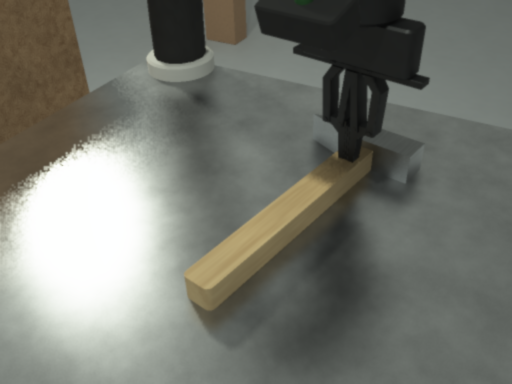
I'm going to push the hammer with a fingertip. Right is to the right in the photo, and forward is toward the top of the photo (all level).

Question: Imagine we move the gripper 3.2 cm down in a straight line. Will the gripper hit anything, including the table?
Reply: Yes.
